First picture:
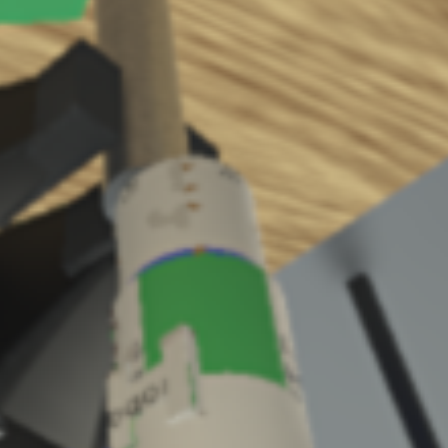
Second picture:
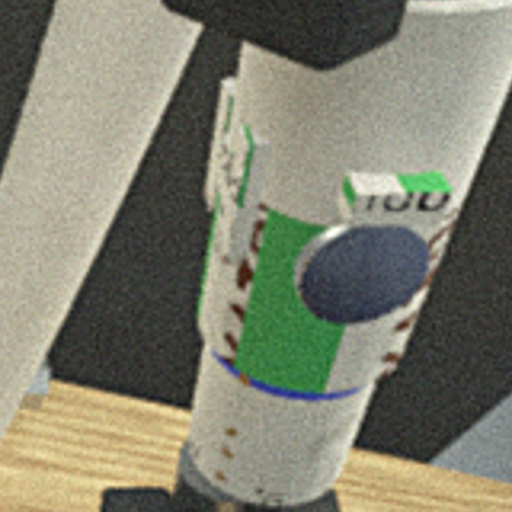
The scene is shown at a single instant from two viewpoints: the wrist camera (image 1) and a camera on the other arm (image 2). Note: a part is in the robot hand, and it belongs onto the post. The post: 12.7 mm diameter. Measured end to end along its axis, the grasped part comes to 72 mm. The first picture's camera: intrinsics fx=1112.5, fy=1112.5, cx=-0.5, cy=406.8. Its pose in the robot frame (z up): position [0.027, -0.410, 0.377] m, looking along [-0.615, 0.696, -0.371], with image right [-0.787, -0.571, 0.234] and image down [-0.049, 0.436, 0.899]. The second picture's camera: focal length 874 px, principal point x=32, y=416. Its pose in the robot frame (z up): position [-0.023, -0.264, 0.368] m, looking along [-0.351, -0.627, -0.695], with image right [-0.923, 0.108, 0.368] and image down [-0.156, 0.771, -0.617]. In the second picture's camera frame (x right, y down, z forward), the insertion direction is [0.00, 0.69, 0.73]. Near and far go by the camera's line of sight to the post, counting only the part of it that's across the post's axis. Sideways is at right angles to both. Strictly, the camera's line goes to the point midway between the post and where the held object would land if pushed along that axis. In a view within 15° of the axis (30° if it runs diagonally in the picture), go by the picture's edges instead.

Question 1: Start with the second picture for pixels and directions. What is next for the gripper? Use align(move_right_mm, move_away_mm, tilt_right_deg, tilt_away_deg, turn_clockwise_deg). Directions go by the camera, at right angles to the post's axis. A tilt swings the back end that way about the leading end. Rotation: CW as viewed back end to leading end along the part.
align(-3.6, -3.9, 0, -1, 0)
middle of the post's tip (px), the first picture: x=148, y=200
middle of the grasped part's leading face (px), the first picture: x=183, y=210
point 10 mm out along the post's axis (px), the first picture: x=152, y=250
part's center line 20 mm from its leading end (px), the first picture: x=196, y=312
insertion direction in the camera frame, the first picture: [0.02, -0.79, 0.62]
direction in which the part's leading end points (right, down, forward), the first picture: [0.02, -0.78, 0.63]
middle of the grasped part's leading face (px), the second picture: x=263, y=447
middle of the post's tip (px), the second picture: x=229, y=463
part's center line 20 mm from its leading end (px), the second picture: x=297, y=327
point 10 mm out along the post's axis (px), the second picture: x=242, y=408
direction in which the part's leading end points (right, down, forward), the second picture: [0.00, 0.70, 0.72]
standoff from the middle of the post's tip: 0.3 mm
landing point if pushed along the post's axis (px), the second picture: x=263, y=449
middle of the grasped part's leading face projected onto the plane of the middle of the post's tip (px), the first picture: x=183, y=208
